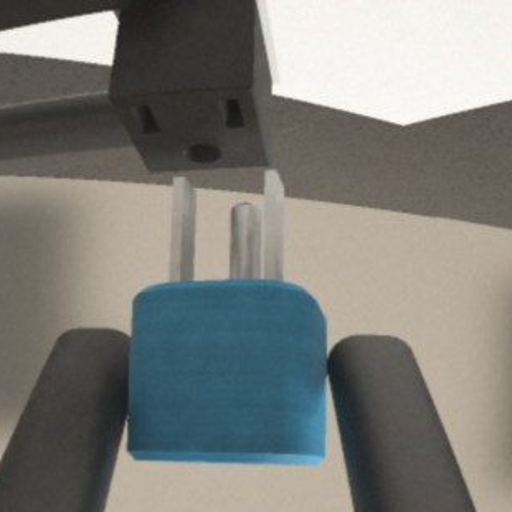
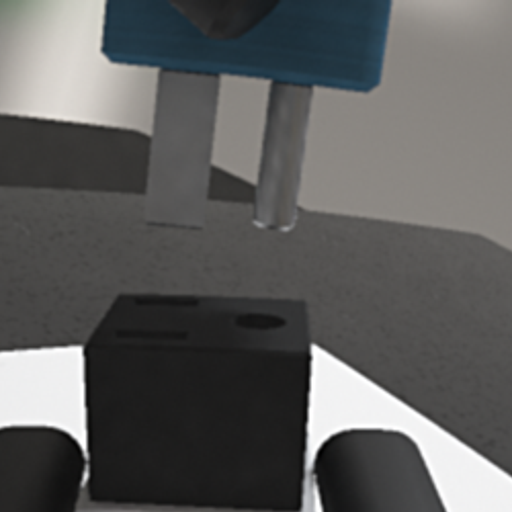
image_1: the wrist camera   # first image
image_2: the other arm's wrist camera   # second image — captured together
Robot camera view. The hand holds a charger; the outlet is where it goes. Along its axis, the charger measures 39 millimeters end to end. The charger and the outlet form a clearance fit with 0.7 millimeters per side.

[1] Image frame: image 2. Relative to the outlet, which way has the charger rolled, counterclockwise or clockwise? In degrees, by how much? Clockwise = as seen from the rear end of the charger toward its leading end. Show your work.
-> Across its leading end, its midline runs from [148, 213] to [293, 228]
Matched to the outlet, that would run from [149, 212] to [293, 230]
So it's rolled about 4° counterclockwise
Answer: 4° counterclockwise
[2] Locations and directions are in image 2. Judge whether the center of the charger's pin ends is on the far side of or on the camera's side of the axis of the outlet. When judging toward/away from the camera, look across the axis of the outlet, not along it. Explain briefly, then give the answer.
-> Image 2: leading end at [221, 220], outlet at [204, 318]
Image 1: leading end at [237, 193], outlet at [195, 134]
Let g be the gap along the axis, d the offset away from image 2's camera, and s the offset to the right in image 2
s ≈ 1.6 mm
In image 2 it looks 11.3 mm out along the axis: 0.96 g + 0.28 d = 11.3
In image 1 it looks 6.6 mm across the axis (right is positive): 0.96 d + 0.3 s = 6.6
Solving: g = 9.9 mm, d = 6.4 mm
Answer: far side
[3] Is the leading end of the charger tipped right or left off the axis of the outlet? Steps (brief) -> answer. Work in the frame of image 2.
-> Leading end at [221, 220]
20 mm back along its center line: [242, 45]
If it were straight, that would be at [224, 44]
The difference has a component of 17.5 px right
At about 9.32 px/mm, that's 17.5 / 9.32 = 1.9 mm
Its rear end leans asin(1.9 / 20) = 5° that way, so its leading end points left
Answer: left
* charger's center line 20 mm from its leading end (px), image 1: [234, 326]
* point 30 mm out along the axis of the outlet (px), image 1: [184, 322]
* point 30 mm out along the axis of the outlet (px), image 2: [209, 41]
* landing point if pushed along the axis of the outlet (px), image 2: [219, 303]
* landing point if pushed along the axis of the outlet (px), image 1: [239, 136]
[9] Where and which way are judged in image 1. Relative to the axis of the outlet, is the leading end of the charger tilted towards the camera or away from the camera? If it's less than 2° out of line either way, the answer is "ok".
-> towards
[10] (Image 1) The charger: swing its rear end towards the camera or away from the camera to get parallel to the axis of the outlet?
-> towards
